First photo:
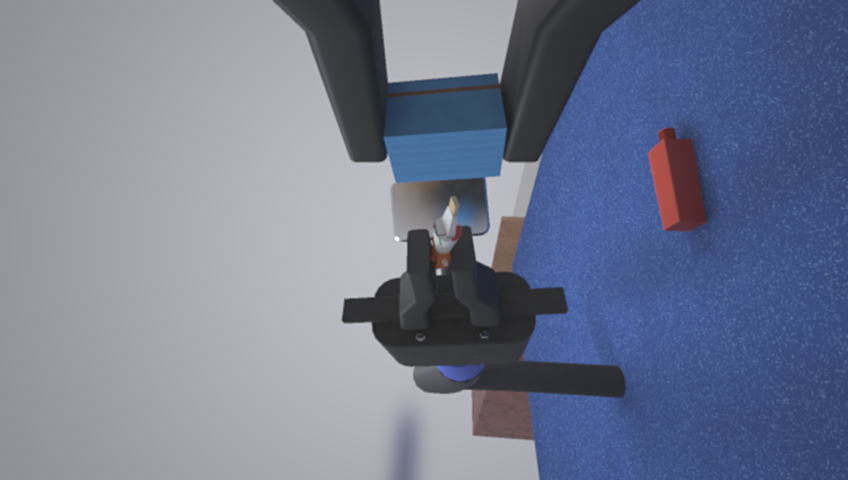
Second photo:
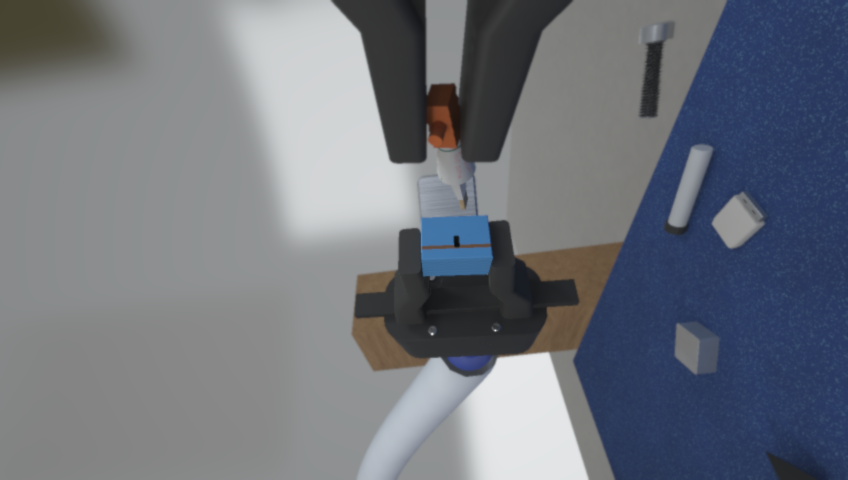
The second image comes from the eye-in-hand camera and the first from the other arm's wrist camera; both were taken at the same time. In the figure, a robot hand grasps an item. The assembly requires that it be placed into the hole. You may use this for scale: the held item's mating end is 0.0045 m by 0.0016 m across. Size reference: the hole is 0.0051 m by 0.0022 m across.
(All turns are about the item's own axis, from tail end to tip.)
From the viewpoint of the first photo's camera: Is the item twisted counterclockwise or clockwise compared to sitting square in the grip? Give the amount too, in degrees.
Counterclockwise, 15°
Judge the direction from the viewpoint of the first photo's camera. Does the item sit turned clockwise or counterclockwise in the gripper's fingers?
Counterclockwise
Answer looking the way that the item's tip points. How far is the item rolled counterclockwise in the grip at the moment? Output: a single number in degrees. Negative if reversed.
-15
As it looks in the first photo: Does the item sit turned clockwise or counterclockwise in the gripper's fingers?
Counterclockwise
